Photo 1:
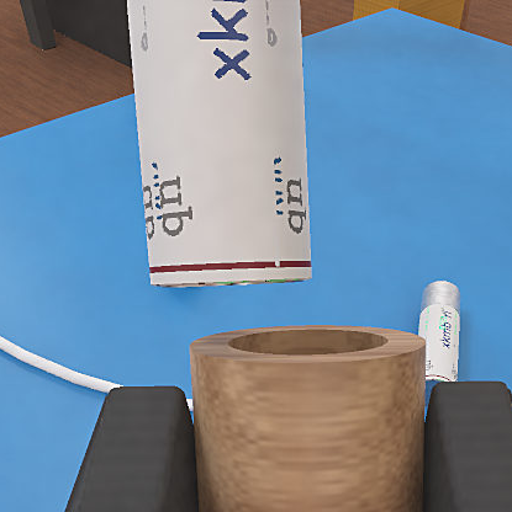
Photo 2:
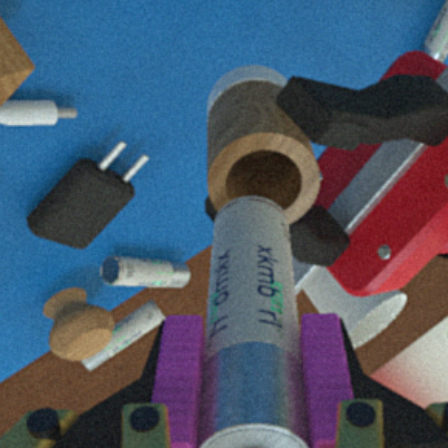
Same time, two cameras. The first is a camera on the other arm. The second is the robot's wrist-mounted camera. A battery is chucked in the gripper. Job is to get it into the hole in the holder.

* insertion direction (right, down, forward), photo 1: [0.01, 0.98, 0.20]
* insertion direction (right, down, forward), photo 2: [-0.09, -0.61, 0.79]
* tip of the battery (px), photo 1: (232, 284)
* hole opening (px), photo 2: (264, 184)
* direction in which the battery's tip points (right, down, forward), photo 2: [-0.03, -0.60, 0.80]

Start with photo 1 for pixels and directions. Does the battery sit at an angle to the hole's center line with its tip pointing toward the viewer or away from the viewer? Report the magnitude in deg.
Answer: toward, 3 deg

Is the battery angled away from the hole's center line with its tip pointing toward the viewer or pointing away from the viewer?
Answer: toward
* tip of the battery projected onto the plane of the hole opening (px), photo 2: (249, 211)

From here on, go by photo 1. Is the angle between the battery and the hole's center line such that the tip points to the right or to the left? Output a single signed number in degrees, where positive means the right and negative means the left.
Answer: 1

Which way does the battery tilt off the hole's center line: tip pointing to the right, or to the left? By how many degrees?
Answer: right, 1 deg

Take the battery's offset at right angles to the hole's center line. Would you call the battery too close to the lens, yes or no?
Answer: Yes

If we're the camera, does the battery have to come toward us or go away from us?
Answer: away from us
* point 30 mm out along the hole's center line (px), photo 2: (275, 258)
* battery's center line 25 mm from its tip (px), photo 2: (251, 294)
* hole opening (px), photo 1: (308, 340)
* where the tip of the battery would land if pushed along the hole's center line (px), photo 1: (235, 343)
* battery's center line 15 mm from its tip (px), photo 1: (224, 149)
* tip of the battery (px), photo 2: (251, 227)
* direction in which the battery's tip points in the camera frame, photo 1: [0.04, 0.99, 0.16]
